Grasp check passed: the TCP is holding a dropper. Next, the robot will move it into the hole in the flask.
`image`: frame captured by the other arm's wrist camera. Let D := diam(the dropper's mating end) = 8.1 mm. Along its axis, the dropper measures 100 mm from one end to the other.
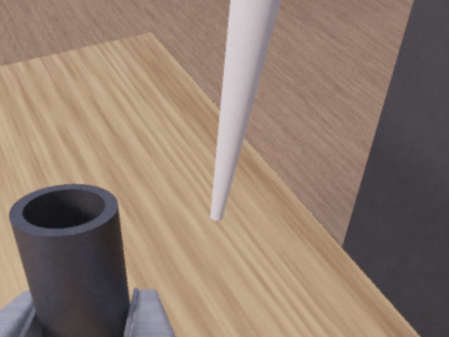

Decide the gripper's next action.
Tilt the dropper's rear end 6° left and 10° to the far side, pivoting on its tip. Shift the dropper 20 mm left and 6 mm to the far side. Then guide it straight in.

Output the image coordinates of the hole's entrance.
(64, 207)

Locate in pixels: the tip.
(216, 216)

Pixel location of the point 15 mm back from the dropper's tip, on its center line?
(236, 107)

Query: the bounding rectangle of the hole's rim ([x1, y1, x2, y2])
[22, 189, 105, 228]

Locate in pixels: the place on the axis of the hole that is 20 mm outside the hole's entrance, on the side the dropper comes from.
(31, 44)

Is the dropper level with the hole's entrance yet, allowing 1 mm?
Yes

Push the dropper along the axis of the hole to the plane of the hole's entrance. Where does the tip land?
(216, 218)

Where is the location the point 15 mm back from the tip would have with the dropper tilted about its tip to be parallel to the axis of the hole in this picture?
(218, 97)

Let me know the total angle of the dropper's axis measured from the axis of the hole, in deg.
11
